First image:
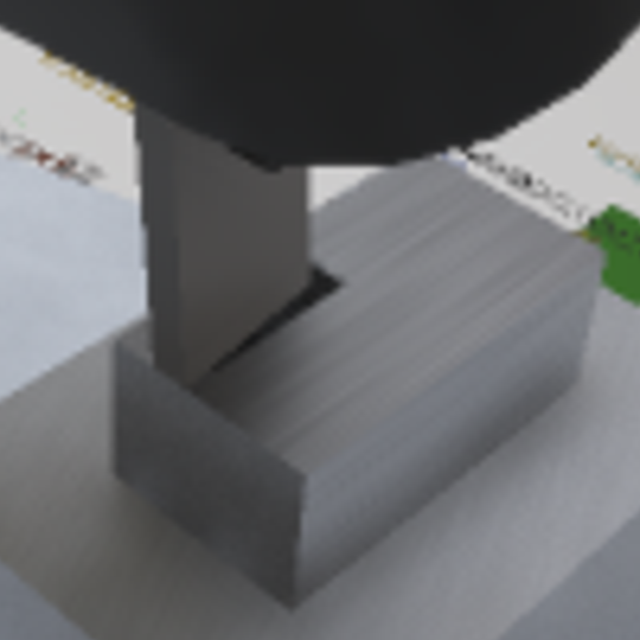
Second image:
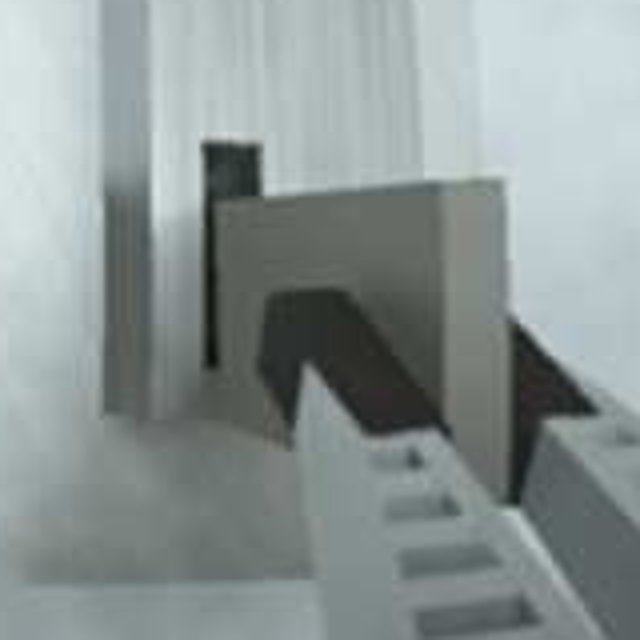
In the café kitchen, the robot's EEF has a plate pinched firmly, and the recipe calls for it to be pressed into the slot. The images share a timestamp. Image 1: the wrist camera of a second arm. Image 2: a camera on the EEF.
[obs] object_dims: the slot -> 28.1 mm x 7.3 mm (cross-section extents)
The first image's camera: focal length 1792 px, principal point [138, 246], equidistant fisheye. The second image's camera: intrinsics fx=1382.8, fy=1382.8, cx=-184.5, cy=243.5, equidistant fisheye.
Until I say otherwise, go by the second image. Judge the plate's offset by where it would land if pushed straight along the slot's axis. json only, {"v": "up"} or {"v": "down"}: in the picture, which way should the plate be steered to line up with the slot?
{"v": "up"}
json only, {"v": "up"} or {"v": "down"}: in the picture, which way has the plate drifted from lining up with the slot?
{"v": "down"}
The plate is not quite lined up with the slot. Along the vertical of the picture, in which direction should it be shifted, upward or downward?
Upward
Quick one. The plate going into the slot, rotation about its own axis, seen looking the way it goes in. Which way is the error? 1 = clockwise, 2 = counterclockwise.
2
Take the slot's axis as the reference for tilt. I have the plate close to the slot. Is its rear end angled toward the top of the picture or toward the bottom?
Bottom
